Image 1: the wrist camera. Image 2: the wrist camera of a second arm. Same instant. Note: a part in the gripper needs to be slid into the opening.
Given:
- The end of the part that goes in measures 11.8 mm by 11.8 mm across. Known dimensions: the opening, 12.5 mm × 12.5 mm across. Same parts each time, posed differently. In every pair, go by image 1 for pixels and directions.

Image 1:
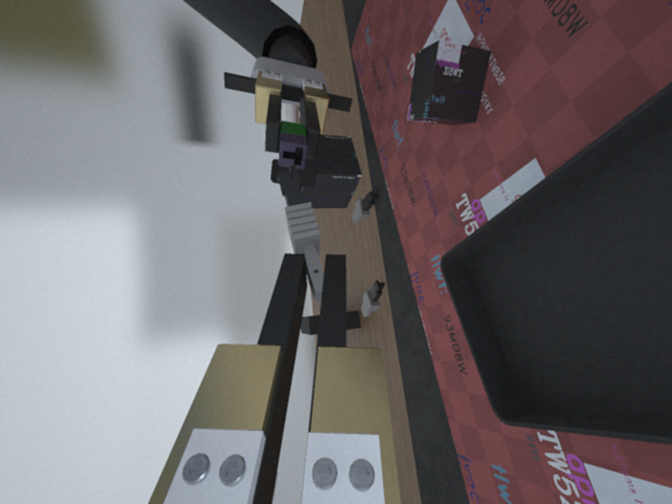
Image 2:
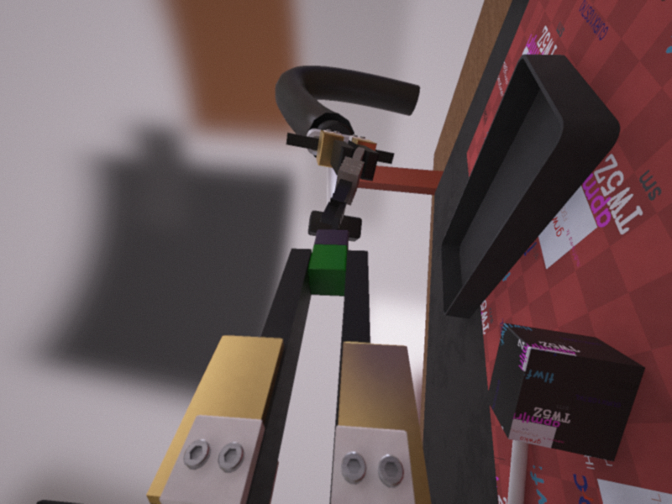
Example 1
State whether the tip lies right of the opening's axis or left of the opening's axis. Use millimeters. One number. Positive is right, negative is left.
-4
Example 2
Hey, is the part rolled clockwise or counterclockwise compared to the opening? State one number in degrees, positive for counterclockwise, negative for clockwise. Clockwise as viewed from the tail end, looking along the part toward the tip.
12
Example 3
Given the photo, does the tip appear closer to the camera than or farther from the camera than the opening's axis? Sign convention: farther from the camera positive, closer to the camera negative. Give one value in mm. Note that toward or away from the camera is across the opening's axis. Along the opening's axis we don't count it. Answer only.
2
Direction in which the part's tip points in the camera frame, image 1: [-0.28, -0.84, 0.46]

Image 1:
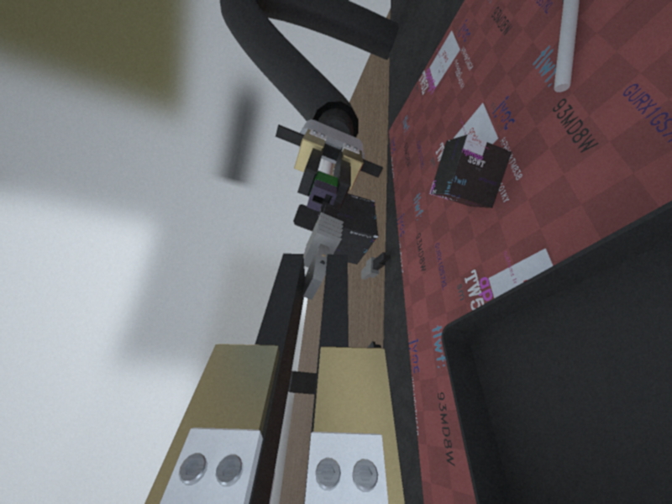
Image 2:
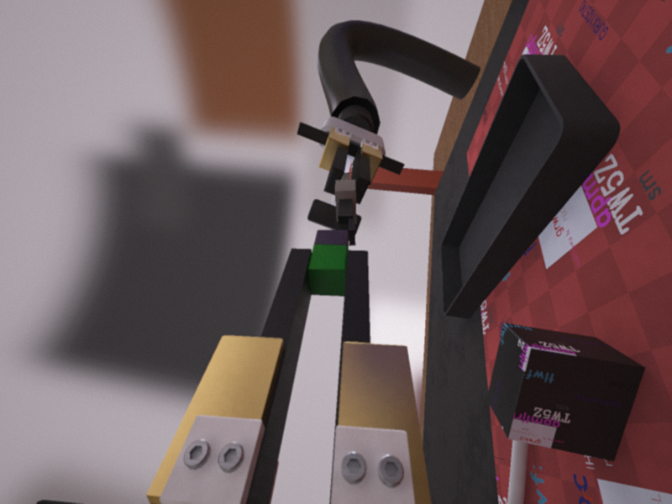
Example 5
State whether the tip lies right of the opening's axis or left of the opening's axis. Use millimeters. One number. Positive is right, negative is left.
7
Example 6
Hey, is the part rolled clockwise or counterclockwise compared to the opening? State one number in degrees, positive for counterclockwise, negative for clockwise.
-3
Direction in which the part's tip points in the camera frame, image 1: [0.08, -0.59, 0.80]

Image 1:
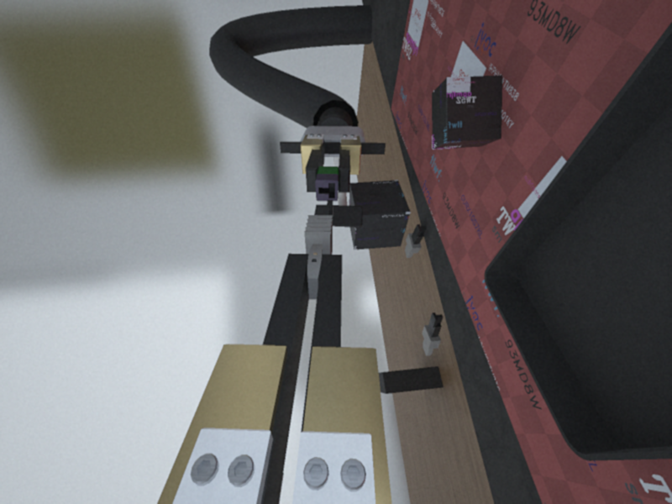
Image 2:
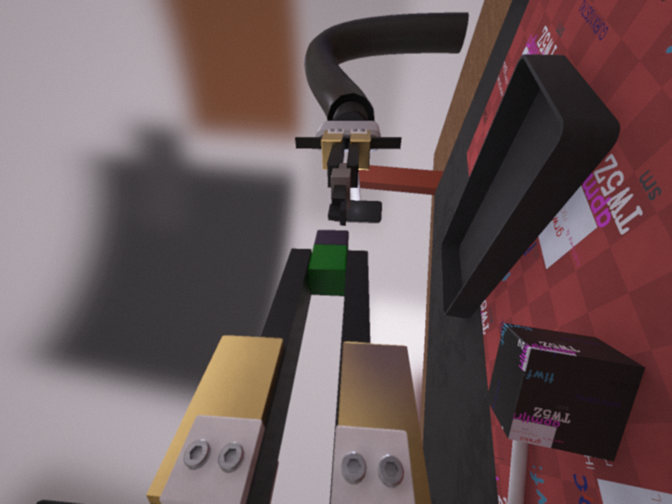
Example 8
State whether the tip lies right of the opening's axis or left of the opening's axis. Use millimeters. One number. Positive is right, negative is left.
0
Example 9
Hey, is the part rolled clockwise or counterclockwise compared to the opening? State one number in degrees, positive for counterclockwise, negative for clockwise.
0
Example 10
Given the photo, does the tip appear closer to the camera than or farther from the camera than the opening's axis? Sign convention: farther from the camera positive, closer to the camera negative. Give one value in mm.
0
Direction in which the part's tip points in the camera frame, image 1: [0.03, -0.59, 0.81]

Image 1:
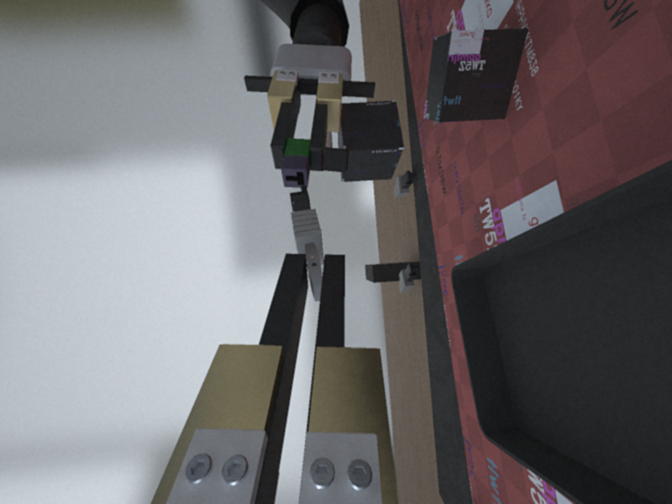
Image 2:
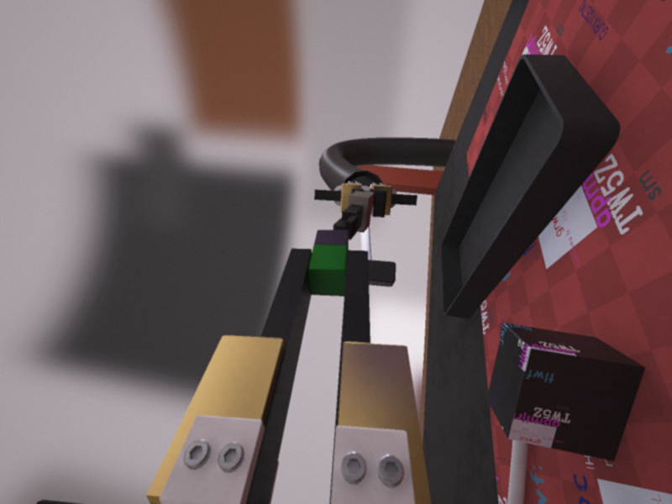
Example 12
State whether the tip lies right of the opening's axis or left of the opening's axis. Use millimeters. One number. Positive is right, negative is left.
4
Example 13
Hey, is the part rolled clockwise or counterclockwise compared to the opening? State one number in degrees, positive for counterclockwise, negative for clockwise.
2
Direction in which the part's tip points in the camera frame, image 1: [-0.21, -0.70, 0.69]
